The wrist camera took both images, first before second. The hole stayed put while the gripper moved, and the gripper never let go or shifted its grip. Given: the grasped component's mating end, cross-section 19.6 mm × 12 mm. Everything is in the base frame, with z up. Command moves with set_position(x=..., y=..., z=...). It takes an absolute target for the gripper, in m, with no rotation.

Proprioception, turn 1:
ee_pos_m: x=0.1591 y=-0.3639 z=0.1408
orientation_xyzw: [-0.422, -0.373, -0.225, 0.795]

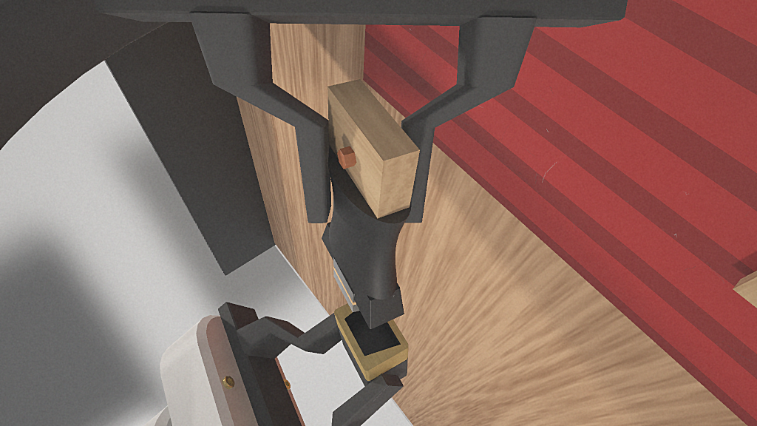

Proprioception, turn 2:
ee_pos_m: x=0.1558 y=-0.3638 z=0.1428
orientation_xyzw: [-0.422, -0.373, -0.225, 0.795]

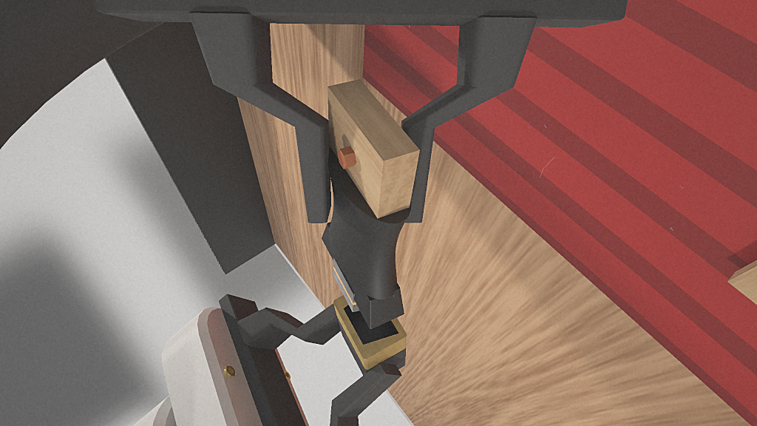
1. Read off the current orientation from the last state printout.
[-0.422, -0.373, -0.225, 0.795]

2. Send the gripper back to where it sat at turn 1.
set_position(x=0.1591, y=-0.3639, z=0.1408)
